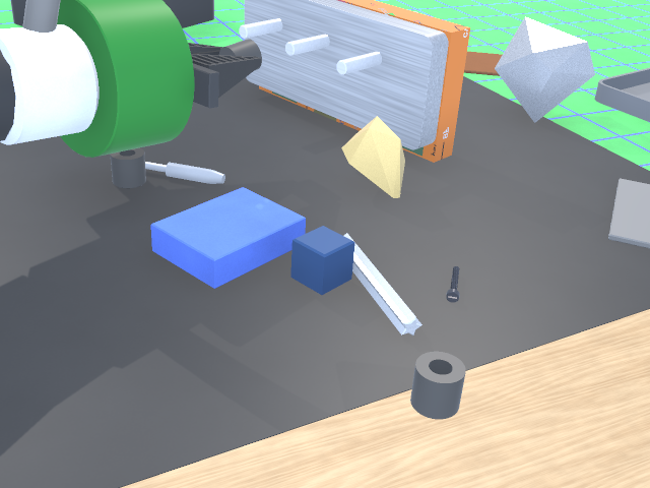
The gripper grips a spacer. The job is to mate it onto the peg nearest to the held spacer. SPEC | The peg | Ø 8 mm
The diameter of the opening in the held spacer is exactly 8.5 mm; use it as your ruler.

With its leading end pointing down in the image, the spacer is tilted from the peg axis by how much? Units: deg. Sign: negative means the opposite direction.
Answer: -6

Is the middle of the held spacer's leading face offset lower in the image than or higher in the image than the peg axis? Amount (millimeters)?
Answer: 1.6 mm higher

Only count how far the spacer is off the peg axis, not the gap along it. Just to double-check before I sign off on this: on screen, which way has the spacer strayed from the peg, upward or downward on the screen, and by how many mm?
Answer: Upward, 1.6 mm

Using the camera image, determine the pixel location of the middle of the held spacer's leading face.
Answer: (252, 54)

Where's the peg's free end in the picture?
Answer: (289, 48)

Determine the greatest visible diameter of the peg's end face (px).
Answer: 12

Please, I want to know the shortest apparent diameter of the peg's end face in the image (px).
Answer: 8

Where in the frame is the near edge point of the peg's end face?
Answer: (292, 48)

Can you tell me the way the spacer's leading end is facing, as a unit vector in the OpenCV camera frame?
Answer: [0.72, -0.41, 0.56]

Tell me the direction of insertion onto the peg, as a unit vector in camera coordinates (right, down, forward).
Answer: [0.71, -0.32, 0.63]

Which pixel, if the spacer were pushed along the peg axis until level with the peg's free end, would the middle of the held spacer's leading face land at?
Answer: (285, 46)

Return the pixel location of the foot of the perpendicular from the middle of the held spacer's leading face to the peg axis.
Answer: (255, 56)
